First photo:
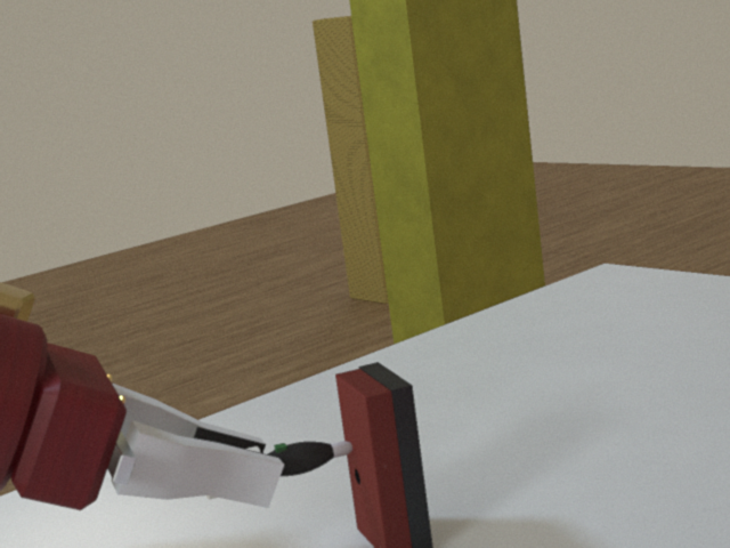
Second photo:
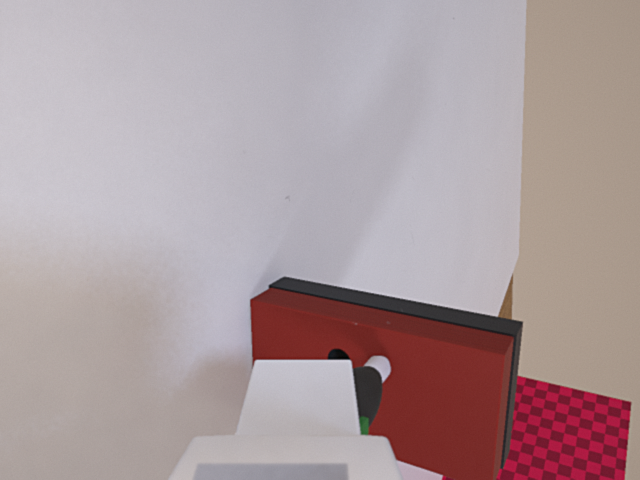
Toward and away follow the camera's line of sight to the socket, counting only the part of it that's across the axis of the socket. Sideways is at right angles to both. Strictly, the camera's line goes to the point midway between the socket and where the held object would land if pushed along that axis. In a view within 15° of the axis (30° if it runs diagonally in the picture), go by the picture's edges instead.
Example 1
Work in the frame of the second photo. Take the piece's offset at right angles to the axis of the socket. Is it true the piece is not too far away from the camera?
Yes
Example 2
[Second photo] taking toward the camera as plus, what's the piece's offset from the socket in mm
+10 mm
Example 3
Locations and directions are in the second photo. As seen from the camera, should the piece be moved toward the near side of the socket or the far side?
far
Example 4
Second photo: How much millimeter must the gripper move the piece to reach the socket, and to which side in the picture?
9 mm to the left
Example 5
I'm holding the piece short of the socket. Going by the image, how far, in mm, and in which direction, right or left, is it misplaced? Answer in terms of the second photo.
9 mm, right
